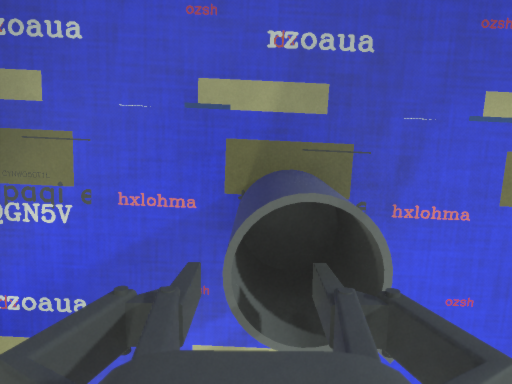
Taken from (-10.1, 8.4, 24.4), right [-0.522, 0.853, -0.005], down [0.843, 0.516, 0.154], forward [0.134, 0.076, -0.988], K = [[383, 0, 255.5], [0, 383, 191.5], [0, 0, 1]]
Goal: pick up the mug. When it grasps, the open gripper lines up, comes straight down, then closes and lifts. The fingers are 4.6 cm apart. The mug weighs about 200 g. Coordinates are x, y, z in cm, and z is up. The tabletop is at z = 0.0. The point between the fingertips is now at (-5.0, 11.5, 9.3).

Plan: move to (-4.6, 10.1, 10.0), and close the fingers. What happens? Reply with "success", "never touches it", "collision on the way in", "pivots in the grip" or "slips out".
never touches it

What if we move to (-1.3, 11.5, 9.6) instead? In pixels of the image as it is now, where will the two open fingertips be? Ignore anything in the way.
(155, 354) and (265, 355)

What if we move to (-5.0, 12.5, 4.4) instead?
(230, 253) and (315, 254)

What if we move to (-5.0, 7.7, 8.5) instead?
(126, 226) and (234, 227)

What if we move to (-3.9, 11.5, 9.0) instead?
(190, 295) and (298, 296)
